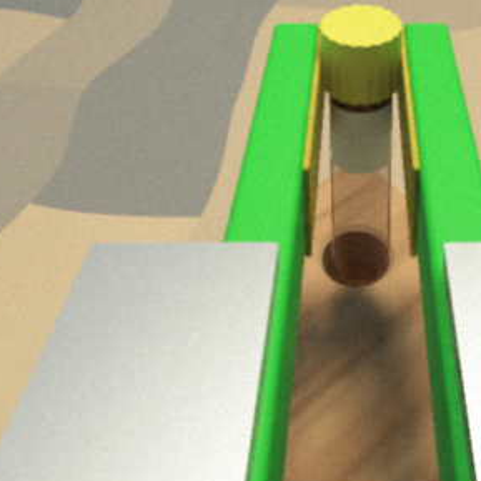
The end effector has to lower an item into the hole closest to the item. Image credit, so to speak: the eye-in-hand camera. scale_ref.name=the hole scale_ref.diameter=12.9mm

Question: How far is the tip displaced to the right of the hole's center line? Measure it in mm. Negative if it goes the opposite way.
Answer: 0.9
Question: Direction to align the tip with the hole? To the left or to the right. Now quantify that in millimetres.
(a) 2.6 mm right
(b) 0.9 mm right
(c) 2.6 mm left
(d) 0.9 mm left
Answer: d
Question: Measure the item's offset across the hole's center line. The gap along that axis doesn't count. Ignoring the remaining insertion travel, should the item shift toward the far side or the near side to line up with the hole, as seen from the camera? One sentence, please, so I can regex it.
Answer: It should shift toward the far side.
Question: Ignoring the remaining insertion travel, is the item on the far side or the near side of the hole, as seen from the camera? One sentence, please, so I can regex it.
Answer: It is on the near side.
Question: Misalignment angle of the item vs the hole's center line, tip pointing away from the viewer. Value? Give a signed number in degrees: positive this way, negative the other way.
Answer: 0
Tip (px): (361, 258)
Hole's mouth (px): (355, 254)
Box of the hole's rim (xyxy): [321, 227, 389, 284]
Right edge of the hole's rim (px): (390, 254)
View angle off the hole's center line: 43 deg
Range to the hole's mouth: 14.3 cm
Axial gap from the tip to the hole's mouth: 9.5 mm
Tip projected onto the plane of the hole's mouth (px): (361, 299)
